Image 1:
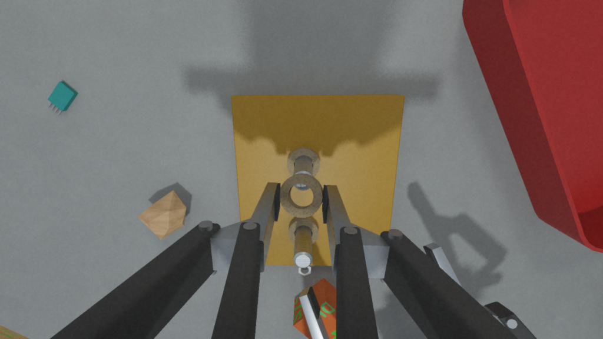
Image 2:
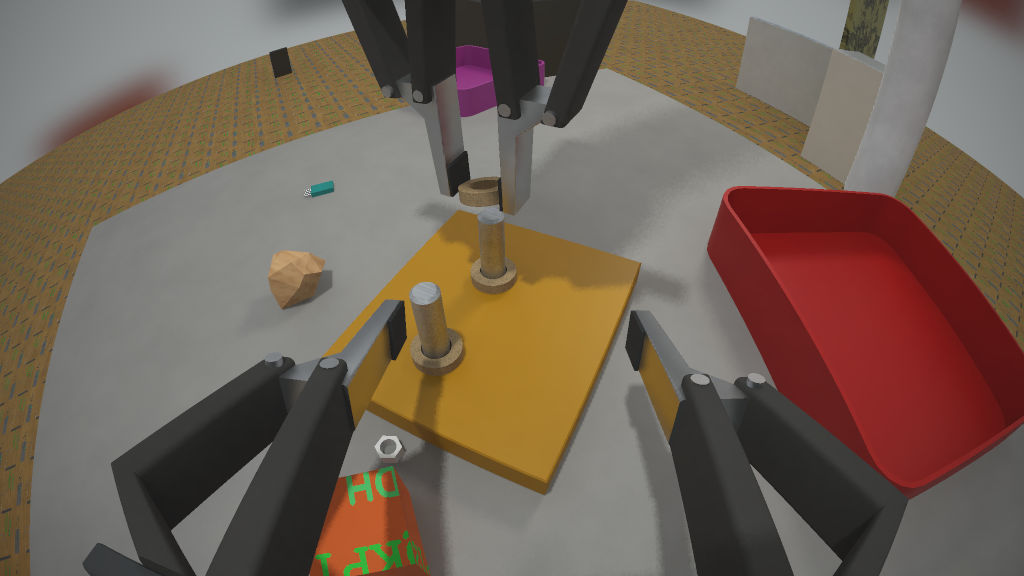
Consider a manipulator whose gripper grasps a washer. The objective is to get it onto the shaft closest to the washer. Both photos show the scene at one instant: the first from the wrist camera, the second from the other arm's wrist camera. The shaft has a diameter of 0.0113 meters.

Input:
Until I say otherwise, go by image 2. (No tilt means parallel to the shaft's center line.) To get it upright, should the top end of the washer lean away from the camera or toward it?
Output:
toward
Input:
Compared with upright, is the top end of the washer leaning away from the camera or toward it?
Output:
away
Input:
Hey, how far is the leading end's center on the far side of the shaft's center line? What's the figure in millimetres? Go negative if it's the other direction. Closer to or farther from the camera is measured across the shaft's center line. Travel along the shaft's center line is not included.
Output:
-2.7
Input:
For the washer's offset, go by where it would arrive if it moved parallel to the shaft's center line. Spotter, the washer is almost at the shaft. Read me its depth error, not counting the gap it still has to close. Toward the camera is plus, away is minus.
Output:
+2.7 mm
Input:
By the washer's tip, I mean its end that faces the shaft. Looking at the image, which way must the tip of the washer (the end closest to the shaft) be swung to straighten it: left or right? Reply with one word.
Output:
left
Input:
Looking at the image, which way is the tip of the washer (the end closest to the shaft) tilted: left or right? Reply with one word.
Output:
right
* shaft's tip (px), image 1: (302, 181)
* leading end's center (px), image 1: (302, 194)
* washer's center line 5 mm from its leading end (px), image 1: (300, 196)
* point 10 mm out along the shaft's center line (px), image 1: (302, 188)
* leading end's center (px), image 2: (486, 197)
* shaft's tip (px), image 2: (490, 213)
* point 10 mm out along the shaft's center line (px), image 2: (489, 193)
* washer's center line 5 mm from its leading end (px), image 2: (484, 185)
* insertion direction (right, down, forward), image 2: [0.01, 0.71, 0.71]
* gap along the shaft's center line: 10.0 mm
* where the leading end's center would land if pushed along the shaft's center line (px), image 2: (487, 217)
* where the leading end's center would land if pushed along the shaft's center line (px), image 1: (302, 187)
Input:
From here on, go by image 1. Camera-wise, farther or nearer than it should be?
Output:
Farther
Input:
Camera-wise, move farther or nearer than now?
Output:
Nearer
